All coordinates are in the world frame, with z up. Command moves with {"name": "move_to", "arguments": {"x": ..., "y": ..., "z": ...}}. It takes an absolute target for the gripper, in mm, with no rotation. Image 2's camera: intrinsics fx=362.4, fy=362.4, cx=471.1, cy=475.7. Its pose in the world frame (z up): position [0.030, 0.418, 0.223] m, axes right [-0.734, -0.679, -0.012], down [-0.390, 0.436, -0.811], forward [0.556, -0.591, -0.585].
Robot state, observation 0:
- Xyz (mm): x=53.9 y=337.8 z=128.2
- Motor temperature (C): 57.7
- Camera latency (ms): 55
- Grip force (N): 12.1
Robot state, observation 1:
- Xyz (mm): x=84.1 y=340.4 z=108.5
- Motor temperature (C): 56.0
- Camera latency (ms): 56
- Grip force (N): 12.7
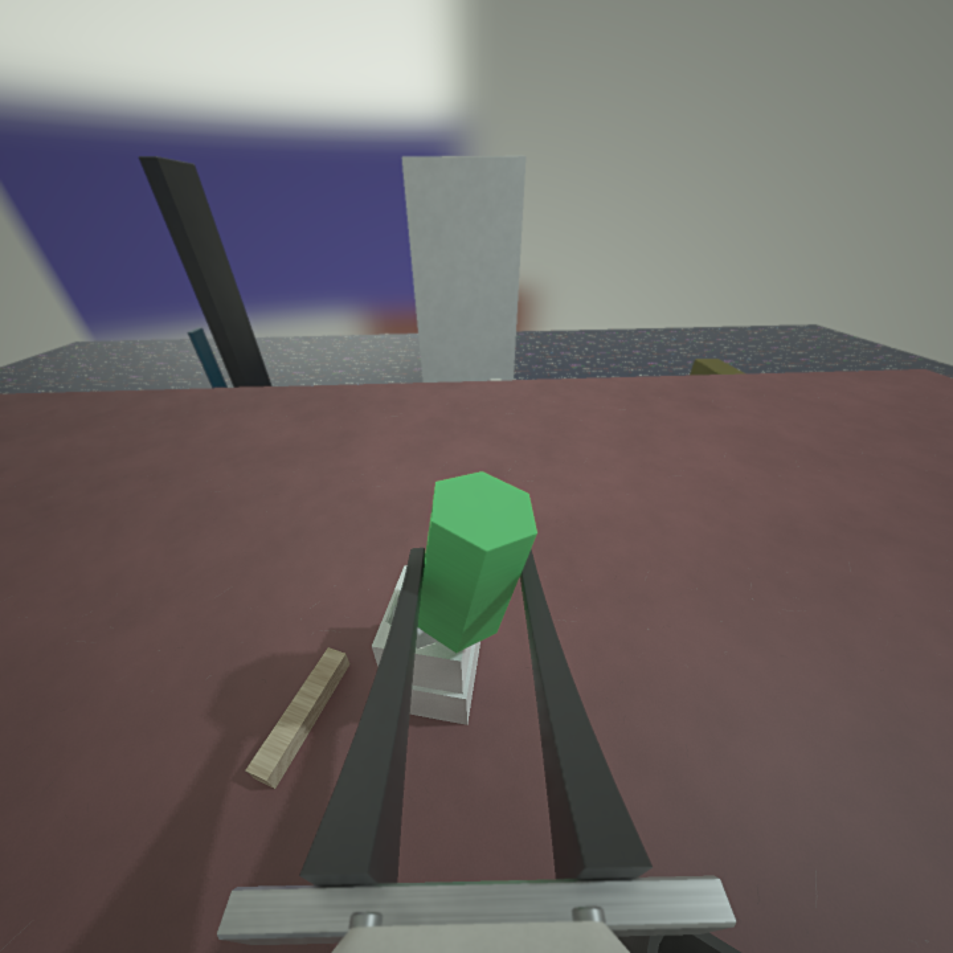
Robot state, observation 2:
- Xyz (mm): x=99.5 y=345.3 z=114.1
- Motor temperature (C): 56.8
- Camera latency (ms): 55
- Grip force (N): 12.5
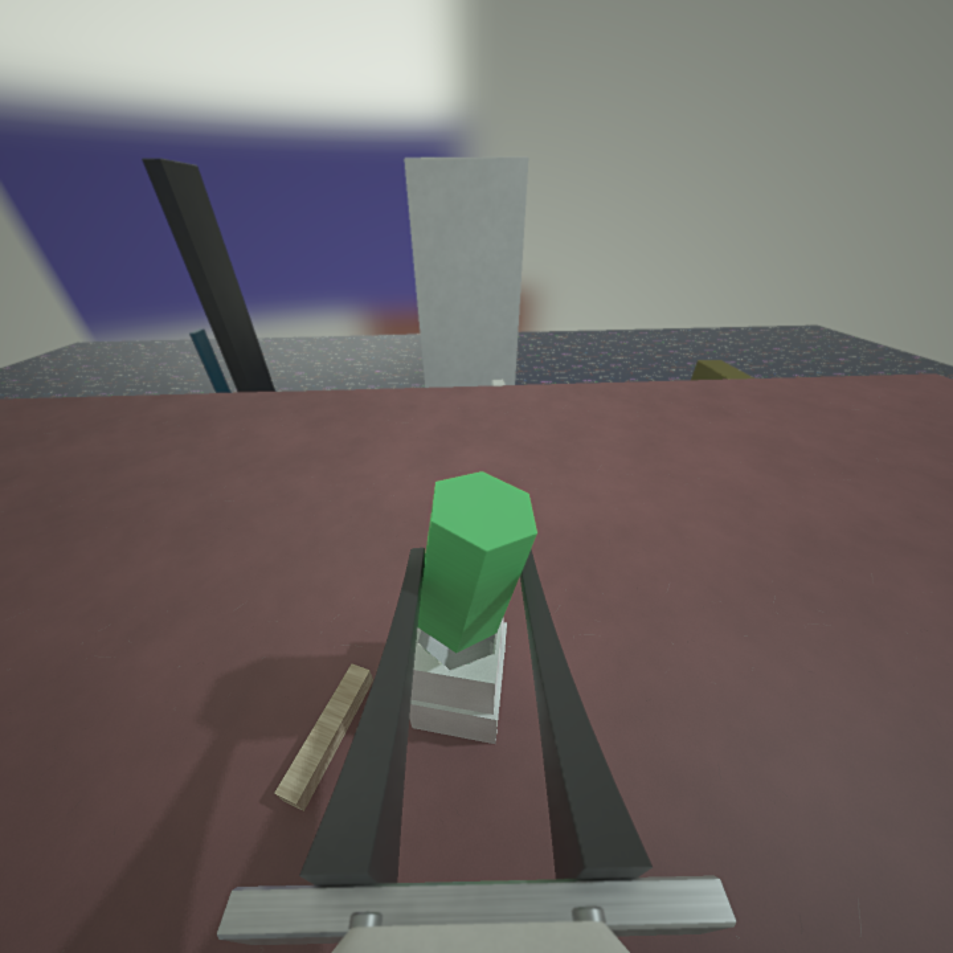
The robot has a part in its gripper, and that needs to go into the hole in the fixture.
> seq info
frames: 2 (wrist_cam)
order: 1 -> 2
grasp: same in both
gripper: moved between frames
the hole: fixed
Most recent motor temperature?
56.8 C
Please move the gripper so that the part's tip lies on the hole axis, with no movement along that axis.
{"name": "move_to", "arguments": {"x": 100.8, "y": 343.8, "z": 114.1}}
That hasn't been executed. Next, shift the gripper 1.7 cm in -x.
{"name": "move_to", "arguments": {"x": 82.5, "y": 345.3, "z": 114.1}}
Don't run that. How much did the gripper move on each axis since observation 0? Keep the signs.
x=45.6 y=7.5 z=-14.1
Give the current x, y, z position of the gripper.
x=99.5 y=345.3 z=114.1
